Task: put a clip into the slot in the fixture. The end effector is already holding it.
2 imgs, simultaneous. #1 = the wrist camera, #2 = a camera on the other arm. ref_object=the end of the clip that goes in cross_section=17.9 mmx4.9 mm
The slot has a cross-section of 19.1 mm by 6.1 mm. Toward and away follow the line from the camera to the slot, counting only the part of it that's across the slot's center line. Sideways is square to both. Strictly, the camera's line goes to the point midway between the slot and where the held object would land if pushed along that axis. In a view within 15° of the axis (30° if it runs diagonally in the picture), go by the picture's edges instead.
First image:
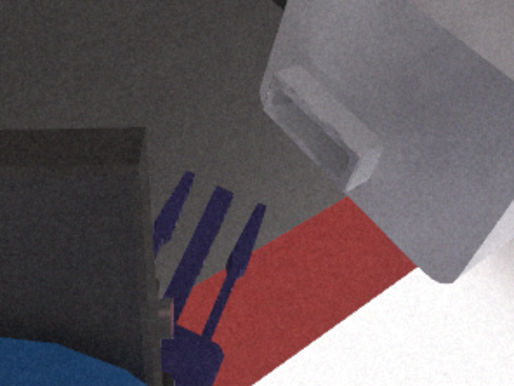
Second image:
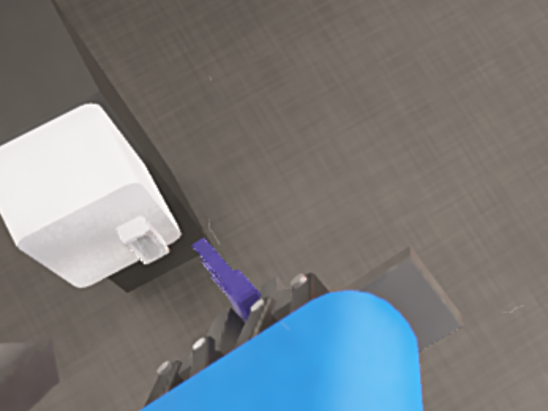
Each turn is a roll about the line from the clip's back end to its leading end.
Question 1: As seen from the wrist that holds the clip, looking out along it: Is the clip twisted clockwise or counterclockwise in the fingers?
Clockwise
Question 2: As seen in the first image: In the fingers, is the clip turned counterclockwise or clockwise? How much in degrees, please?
Clockwise, 21°
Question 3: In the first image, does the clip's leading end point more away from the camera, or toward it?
Away
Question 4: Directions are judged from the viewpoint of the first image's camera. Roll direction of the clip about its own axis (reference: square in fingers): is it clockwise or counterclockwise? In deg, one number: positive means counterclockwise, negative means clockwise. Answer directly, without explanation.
-21
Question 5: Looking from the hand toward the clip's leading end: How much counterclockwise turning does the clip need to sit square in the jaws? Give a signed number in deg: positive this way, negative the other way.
21
